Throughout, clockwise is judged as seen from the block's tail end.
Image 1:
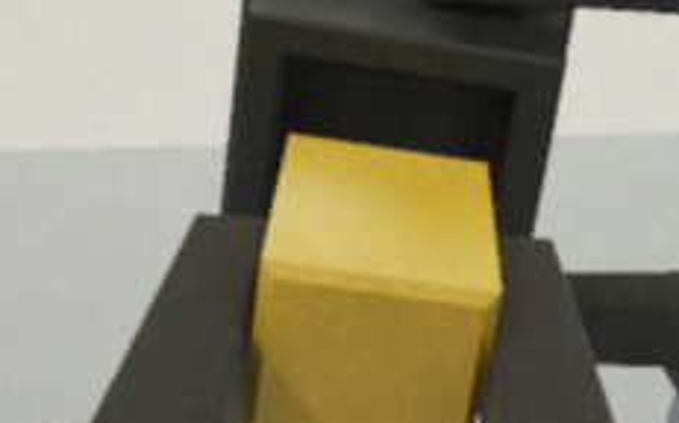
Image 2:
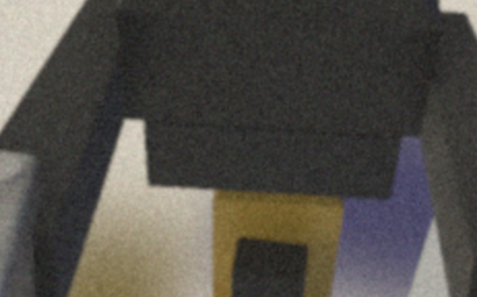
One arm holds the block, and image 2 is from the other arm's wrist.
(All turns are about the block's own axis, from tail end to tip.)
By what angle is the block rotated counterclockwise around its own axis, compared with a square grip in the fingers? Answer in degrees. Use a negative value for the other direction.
-4
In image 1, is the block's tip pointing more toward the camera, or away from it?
away
